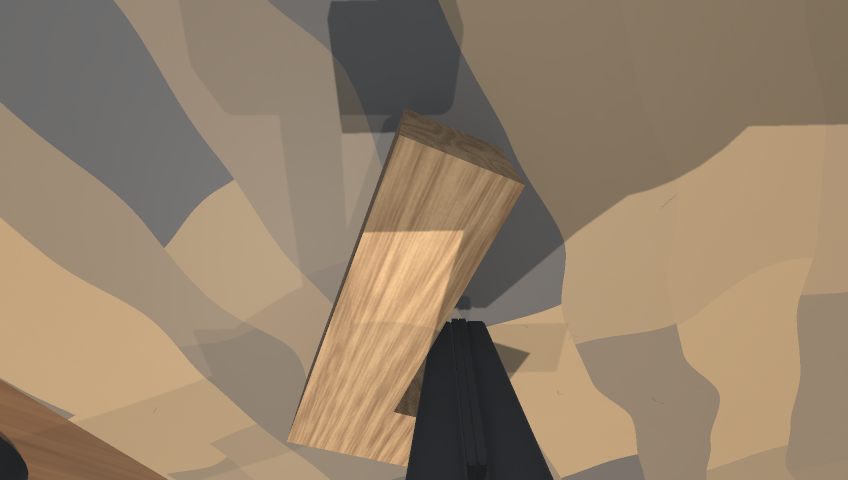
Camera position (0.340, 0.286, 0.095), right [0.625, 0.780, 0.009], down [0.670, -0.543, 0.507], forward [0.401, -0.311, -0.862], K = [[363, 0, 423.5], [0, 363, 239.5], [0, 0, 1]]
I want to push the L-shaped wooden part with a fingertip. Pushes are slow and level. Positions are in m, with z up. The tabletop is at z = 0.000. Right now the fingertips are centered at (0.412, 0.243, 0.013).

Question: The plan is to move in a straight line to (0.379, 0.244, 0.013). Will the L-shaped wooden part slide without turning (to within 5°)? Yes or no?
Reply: No
